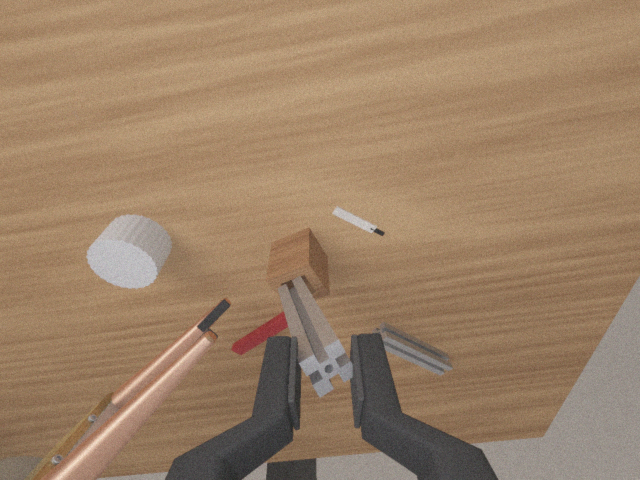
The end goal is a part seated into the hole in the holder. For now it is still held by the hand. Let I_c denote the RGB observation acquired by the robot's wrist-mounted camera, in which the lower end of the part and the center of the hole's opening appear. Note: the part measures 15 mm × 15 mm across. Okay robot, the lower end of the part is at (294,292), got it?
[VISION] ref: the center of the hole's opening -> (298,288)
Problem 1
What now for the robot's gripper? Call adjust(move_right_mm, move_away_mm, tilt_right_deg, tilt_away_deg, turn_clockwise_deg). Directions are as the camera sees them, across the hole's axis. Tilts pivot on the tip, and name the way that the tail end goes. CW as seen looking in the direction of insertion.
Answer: adjust(2.0, 2.8, -9, 29, -2)

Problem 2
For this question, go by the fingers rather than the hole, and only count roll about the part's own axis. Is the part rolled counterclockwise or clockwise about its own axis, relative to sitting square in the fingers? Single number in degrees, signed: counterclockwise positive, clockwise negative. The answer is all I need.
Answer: 26
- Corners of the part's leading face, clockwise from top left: (277,288), (300,275), (312,296), (289,309)
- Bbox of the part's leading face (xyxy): [277, 275, 312, 309]
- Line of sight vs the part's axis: 19°
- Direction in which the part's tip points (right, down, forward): [-0.21, -0.15, 0.97]
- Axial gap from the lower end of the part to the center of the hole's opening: 6 mm
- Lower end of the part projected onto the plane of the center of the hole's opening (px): (295,284)
